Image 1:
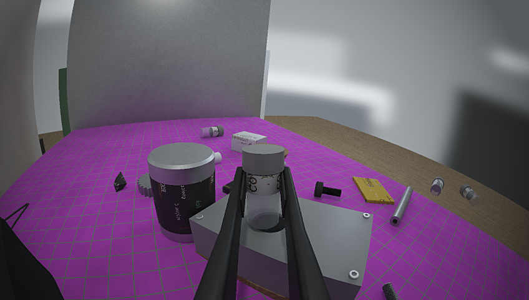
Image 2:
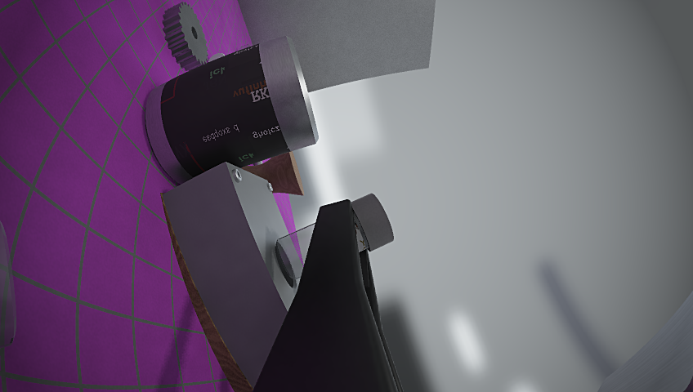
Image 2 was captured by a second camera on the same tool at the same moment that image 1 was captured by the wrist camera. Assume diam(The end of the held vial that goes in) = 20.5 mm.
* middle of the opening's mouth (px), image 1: (270, 221)
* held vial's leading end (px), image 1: (263, 221)
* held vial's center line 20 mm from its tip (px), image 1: (263, 194)
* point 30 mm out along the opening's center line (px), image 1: (271, 181)
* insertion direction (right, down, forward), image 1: [0.00, 0.95, 0.31]
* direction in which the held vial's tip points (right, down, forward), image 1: [0.00, 0.96, 0.27]
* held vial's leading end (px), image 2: (284, 260)
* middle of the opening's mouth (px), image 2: (286, 265)
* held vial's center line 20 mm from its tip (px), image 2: (324, 242)
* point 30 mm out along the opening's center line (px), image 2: (344, 242)
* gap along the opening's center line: 2 mm
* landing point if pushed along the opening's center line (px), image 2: (281, 261)
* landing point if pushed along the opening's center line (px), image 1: (263, 223)
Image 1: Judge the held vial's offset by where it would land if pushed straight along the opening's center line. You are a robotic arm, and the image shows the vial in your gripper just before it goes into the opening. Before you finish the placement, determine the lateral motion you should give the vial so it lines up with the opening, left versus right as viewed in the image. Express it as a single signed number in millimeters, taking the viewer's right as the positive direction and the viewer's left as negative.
+5 mm
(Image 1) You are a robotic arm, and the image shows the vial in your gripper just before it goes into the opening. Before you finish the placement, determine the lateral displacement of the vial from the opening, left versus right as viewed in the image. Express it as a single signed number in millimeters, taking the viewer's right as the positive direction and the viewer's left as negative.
-5 mm
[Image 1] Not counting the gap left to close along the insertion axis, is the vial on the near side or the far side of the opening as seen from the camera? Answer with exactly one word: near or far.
near
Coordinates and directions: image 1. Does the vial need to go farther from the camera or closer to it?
Farther from the camera, by 2 mm.
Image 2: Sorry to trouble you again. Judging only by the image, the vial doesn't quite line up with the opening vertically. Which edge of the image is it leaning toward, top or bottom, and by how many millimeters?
Top, 3 mm
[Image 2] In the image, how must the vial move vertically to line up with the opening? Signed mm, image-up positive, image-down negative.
-3 mm
